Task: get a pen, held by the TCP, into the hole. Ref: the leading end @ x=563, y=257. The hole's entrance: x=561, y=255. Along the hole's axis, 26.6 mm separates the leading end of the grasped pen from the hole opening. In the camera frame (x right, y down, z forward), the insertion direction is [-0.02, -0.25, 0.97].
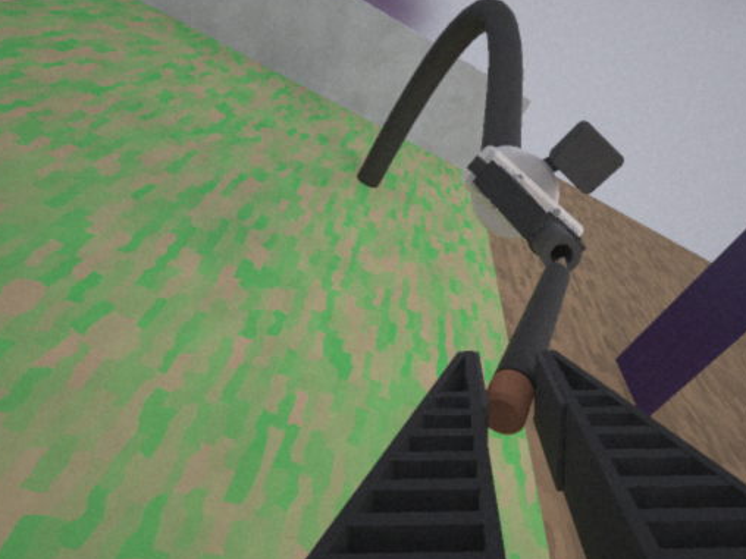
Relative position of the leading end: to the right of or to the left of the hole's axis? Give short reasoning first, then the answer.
Leading end at x=563, y=257, hole at x=561, y=255
Gap along the axis ≈ 26.6 mm
Pushed straight in, it lands at x=548, y=239
Its miss has a component of 14.5 px to the left
Scale that way ≈ 2.22 px/mm
Offset = 14.5 / 2.22 = 6.5 mm
Final answer: left

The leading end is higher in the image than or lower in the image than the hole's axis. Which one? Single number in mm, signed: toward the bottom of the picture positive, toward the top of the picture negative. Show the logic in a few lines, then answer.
Leading end at x=563, y=257, hole at x=561, y=255
Gap along the axis ≈ 26.6 mm
Pushed straight in, it lands at x=548, y=239
Its miss has a component of 16.1 px toward the top of the picture
Scale that way ≈ 2.14 px/mm
Offset = 16.1 / 2.14 = 7.5 mm
Final answer: -7.5

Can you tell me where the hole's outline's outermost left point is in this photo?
x=550, y=255

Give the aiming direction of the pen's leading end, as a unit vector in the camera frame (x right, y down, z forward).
[0.34, -0.24, 0.91]

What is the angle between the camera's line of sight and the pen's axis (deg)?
19

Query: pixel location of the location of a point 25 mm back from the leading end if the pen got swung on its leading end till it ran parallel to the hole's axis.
x=582, y=280

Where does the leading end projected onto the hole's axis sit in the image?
x=578, y=275

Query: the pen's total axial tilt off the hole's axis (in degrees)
21
